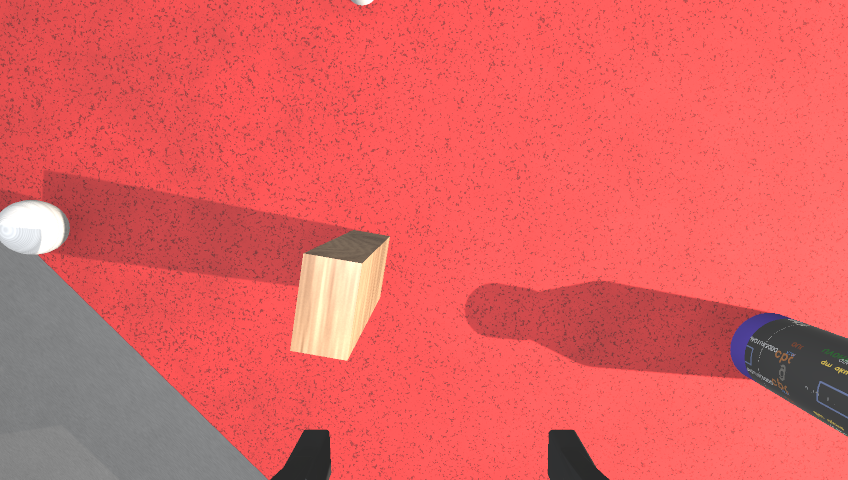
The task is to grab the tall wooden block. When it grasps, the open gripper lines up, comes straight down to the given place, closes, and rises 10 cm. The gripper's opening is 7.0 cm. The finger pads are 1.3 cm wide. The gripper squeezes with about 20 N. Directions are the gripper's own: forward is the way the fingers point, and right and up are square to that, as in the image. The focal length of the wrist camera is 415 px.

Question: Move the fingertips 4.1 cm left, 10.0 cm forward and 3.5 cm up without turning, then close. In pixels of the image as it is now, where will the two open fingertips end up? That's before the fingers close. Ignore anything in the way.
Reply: (299, 281) and (425, 280)

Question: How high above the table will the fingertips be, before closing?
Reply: 8.9 cm

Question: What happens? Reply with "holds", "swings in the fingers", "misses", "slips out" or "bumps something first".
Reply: holds

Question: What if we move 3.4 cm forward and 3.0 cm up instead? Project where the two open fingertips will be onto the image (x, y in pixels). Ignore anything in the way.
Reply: (349, 328) and (525, 327)

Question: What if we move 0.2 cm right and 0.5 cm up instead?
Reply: (336, 437) and (554, 438)

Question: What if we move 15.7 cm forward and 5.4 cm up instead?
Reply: (384, 236) and (487, 234)

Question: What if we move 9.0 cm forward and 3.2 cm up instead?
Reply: (370, 289) and (502, 288)
